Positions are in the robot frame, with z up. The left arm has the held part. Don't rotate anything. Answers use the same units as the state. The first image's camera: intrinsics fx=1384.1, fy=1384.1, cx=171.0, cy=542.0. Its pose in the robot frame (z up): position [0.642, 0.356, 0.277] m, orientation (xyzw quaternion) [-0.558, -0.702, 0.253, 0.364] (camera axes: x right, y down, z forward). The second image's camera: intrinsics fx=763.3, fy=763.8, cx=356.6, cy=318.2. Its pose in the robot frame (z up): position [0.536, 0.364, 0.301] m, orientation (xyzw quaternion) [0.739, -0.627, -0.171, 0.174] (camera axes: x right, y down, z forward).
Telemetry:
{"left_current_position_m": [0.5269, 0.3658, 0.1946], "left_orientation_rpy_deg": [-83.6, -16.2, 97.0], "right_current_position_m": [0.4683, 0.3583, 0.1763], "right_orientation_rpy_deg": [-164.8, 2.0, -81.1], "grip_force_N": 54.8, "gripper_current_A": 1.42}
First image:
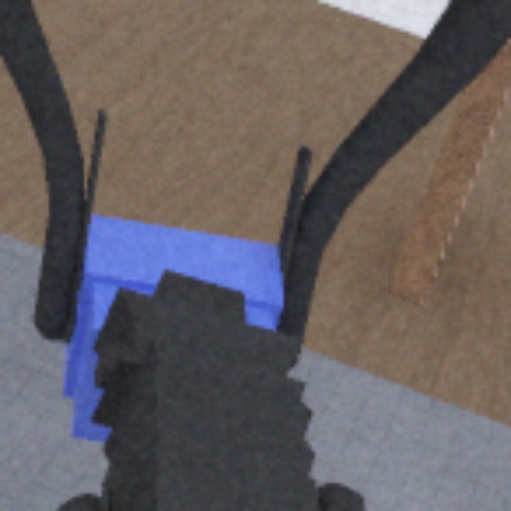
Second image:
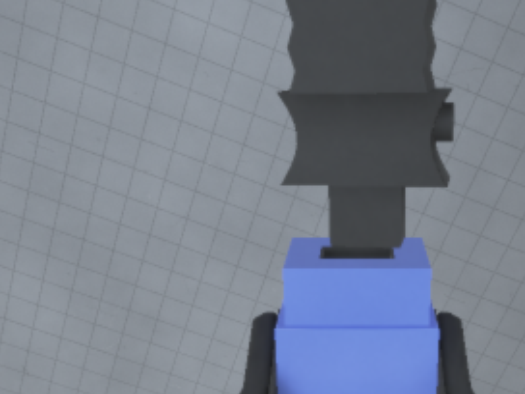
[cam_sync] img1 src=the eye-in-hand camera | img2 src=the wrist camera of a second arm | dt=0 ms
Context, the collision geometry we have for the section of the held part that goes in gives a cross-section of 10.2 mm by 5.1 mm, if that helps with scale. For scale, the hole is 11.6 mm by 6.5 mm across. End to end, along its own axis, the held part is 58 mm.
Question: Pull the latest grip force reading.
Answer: 54.8 N
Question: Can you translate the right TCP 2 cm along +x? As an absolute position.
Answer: [0.4883, 0.3583, 0.1763]
